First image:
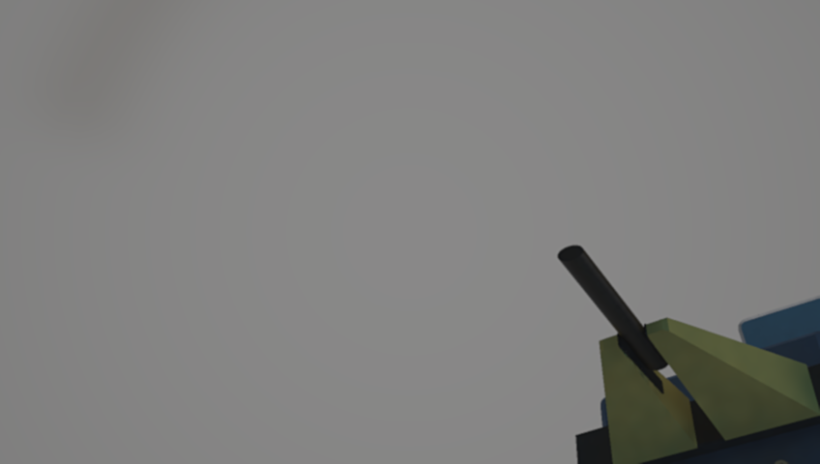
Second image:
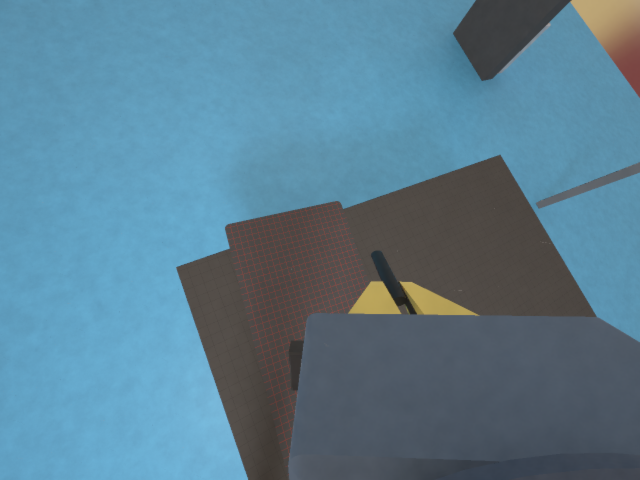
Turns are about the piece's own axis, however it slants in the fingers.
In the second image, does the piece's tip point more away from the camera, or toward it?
away
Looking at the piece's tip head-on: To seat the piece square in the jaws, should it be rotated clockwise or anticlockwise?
anticlockwise
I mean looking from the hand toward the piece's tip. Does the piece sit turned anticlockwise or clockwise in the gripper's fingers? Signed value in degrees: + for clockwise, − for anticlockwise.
-18
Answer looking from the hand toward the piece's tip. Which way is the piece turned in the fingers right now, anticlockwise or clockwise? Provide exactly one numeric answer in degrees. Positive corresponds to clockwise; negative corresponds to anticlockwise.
-18
